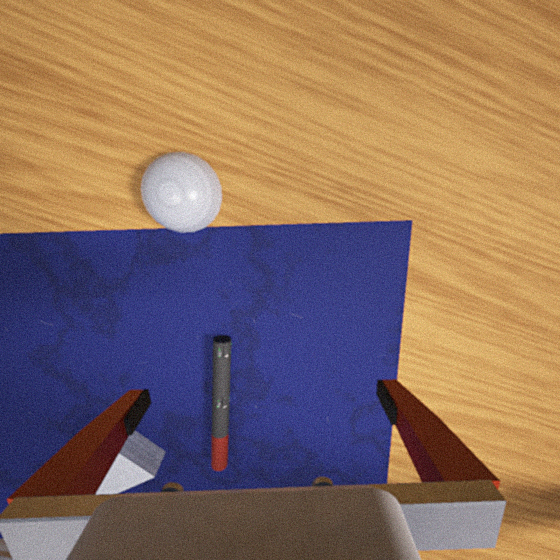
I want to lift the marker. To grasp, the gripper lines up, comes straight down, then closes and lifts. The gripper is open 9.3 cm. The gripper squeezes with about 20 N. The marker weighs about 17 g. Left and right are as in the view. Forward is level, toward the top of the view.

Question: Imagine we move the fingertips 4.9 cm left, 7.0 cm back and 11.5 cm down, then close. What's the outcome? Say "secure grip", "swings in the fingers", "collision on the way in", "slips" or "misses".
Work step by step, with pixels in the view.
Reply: Open fingertips: (160, 375) and (268, 371)
Their height above the table: 1.9 cm
Way in: clear.
Between the pads: nothing. They close 0.3 cm short of it.
Answer: misses
